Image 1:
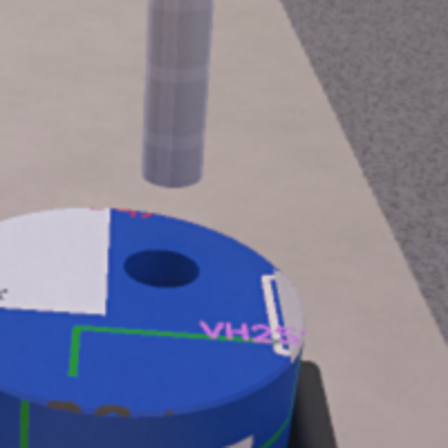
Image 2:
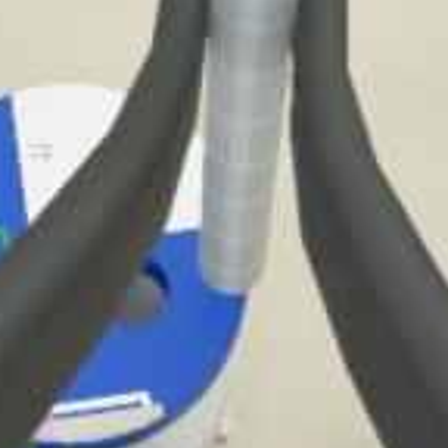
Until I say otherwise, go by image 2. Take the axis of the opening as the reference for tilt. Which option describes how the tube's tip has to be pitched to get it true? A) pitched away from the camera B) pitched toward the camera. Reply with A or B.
A

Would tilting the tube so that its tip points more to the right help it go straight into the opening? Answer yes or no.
no

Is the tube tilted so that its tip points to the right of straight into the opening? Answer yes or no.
yes

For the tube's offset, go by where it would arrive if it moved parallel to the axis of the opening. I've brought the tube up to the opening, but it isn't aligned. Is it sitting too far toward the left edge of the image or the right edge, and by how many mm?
The right edge, 10.9 mm

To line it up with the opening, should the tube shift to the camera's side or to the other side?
the camera's side

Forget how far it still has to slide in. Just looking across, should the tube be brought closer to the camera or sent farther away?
closer
